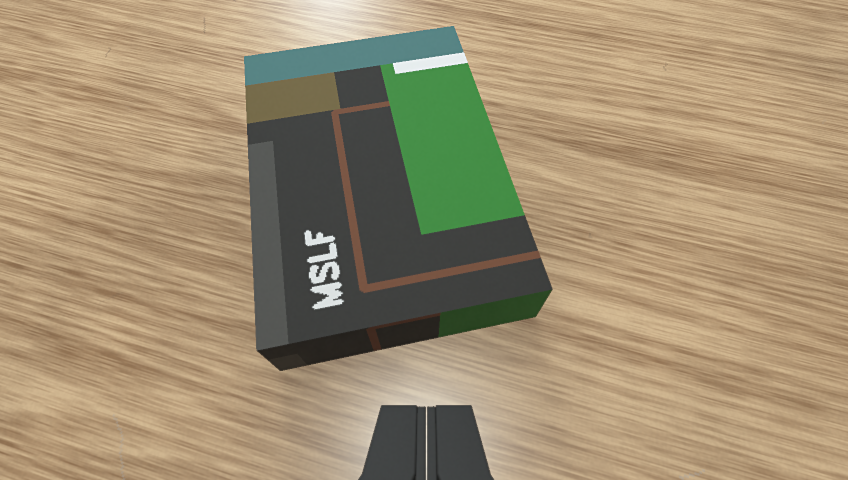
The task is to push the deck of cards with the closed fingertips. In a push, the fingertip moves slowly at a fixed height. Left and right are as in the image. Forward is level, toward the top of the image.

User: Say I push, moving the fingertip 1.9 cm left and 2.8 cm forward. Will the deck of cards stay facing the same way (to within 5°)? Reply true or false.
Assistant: false

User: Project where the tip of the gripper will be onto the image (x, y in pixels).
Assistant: (346, 310)

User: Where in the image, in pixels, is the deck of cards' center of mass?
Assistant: (378, 176)

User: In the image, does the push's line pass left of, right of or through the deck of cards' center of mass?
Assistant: Left of it
